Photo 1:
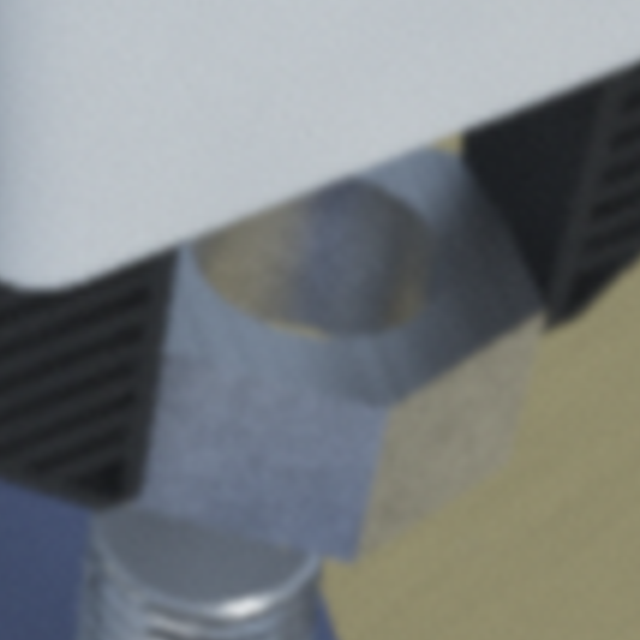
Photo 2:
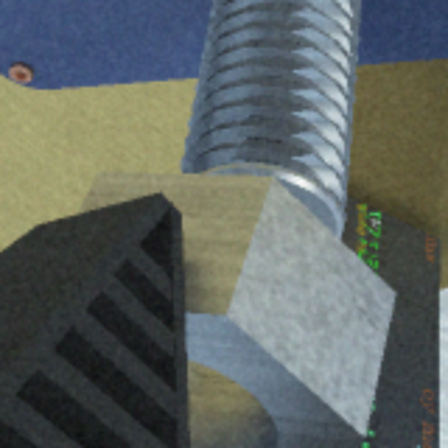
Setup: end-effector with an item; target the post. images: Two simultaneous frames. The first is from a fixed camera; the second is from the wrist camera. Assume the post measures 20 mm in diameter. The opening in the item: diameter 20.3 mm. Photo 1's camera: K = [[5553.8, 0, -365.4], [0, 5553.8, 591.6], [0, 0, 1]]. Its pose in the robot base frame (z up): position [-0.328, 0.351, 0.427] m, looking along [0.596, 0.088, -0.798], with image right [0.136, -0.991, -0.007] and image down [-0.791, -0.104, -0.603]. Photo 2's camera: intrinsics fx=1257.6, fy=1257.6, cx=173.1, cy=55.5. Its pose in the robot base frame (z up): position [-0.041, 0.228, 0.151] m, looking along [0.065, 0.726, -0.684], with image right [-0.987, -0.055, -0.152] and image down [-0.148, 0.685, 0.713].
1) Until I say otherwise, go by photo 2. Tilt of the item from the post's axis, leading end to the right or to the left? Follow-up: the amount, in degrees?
right, 8°
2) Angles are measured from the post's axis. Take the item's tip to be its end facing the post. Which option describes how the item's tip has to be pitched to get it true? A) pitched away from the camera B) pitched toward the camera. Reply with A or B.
B
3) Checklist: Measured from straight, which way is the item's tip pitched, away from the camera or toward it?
The tip is pitched 3° away from the camera.
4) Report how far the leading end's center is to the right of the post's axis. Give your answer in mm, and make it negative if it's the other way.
-2.9
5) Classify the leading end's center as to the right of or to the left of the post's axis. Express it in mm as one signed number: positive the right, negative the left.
-2.9
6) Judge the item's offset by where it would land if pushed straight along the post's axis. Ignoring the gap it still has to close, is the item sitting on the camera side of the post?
Yes
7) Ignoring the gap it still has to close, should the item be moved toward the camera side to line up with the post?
No
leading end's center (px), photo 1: [284, 408]
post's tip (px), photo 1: [209, 518]
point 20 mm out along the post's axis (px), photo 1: [228, 364]
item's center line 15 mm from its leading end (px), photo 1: [313, 269]
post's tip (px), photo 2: [257, 224]
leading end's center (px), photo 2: [222, 280]
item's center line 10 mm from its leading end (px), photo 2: [195, 357]
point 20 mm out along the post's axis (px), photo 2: [237, 380]
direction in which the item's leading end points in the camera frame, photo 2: [0.29, -0.64, 0.71]
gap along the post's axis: 11.5 mm
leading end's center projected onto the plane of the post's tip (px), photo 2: [235, 193]
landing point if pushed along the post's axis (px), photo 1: [272, 495]
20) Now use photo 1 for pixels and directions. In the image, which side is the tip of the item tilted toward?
Left
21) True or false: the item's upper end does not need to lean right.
true
